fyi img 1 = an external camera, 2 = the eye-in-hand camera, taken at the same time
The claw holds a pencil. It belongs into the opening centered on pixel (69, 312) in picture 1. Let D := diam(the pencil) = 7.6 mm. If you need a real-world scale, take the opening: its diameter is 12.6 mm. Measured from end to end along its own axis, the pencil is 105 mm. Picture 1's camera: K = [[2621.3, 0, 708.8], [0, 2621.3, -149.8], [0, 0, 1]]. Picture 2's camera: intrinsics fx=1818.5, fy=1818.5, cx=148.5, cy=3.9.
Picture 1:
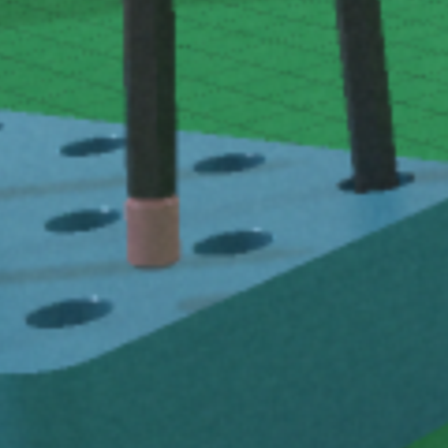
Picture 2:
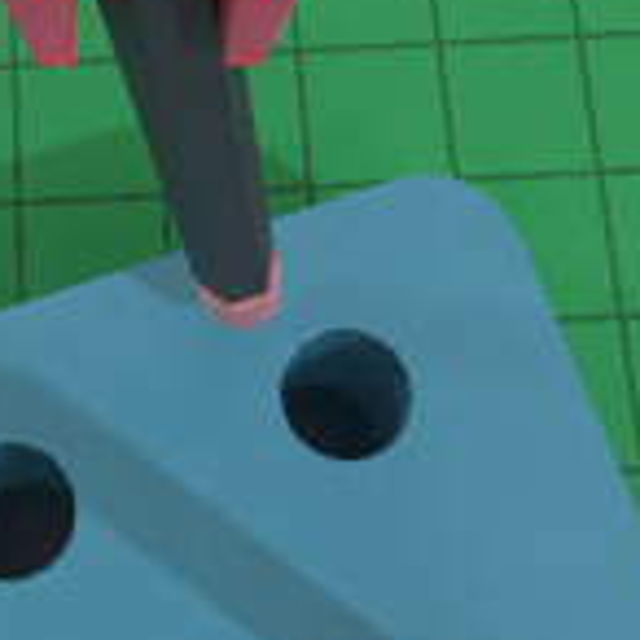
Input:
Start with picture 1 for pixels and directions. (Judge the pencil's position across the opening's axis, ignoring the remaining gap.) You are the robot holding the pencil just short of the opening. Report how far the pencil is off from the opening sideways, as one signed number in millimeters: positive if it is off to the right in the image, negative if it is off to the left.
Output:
+13 mm

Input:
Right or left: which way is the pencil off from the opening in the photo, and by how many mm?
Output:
Right, 13 mm

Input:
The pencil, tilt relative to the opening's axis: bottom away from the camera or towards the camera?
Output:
Towards

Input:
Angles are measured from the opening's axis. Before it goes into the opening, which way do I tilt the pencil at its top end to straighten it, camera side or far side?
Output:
Camera side

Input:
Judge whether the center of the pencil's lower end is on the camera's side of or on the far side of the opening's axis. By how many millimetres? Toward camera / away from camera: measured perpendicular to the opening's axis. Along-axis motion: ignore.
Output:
Camera's side, 4 mm

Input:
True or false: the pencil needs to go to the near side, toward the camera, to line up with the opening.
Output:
False

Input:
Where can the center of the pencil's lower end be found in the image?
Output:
(153, 265)

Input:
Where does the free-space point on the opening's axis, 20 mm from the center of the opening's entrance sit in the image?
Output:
(52, 180)

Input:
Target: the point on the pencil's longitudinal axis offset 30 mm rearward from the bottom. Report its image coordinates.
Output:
(149, 61)

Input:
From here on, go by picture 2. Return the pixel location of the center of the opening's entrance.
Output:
(346, 393)

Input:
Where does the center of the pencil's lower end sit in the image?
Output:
(241, 291)

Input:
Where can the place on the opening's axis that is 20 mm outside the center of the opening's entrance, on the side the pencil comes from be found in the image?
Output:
(369, 354)

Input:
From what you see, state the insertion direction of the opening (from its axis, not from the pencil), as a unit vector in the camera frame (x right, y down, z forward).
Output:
[0.00, 0.37, 0.93]

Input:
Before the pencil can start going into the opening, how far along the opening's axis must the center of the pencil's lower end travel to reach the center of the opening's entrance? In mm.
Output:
6 mm

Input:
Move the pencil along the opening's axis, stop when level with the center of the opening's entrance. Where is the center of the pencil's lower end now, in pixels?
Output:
(238, 305)

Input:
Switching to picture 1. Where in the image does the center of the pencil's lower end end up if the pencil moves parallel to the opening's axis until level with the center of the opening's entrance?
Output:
(158, 307)
